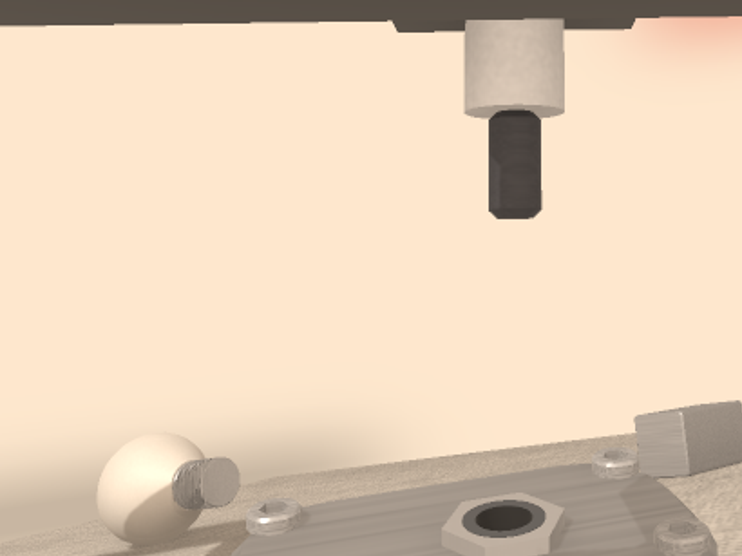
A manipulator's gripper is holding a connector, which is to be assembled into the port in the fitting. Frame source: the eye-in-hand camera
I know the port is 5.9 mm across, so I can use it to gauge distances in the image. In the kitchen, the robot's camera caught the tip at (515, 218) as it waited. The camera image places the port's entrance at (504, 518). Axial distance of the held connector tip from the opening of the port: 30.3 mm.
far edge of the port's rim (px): (504, 506)
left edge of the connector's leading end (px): (496, 218)
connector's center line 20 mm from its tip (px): (514, 29)
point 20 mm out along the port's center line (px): (501, 322)
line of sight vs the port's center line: 66 degrees
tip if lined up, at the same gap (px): (500, 221)
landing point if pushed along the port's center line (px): (518, 510)
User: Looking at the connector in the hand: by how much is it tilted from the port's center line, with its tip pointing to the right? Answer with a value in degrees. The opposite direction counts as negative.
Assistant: -1
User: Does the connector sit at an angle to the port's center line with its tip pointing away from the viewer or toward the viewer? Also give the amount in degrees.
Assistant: toward, 14 degrees
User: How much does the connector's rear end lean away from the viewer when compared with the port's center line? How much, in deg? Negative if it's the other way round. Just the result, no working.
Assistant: 14
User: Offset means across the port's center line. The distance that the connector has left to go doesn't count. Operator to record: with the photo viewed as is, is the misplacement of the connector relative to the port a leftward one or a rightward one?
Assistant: Rightward
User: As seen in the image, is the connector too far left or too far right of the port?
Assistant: Too far right
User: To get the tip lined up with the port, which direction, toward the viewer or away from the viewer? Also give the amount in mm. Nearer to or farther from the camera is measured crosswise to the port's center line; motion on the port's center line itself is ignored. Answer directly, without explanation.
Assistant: toward, 1.7 mm
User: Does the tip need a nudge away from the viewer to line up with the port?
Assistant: no
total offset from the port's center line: 2.3 mm
